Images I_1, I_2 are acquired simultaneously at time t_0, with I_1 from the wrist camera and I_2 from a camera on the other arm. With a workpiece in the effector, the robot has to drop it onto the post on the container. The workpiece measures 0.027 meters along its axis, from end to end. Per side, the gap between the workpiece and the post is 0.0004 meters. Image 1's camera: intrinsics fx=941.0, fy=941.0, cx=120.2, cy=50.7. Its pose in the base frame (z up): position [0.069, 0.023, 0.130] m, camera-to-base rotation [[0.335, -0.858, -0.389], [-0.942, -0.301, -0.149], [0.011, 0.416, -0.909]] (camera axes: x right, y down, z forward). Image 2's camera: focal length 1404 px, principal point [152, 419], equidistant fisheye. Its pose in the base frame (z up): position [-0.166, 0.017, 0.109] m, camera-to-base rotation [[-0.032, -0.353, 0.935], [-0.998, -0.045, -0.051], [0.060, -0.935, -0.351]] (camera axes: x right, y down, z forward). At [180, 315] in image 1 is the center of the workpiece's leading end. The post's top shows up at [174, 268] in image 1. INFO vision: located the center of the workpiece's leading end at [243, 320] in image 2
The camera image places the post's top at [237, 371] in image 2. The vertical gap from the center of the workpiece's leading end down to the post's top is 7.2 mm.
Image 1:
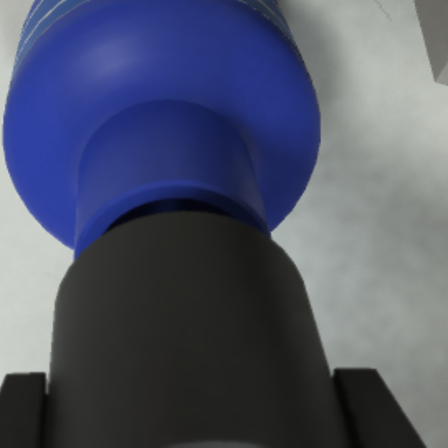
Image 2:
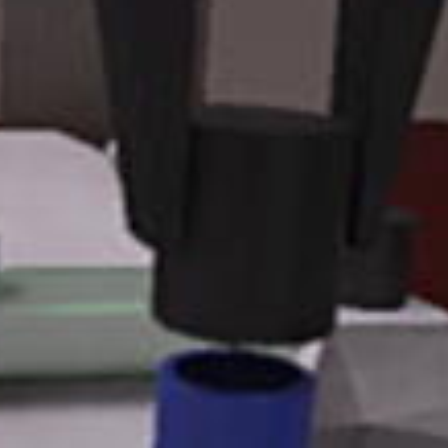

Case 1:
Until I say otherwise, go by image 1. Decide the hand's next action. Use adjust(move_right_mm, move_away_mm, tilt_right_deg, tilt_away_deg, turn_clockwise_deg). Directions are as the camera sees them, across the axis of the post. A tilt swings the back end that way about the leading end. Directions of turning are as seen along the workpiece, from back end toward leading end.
adjust(-0.1, -0.2, 0, 0, 0)
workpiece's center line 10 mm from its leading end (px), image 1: [188, 391]
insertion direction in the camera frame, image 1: [-0.01, -0.42, 0.91]
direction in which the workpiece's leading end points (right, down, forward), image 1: [-0.01, -0.42, 0.91]
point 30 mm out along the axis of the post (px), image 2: [255, 151]
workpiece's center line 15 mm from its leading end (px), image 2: [252, 210]
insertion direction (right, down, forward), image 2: [-0.06, 0.93, 0.35]
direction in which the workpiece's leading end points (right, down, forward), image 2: [-0.06, 0.93, 0.35]
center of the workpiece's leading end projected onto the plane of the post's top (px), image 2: [238, 371]
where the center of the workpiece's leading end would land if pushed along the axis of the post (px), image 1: [176, 269]
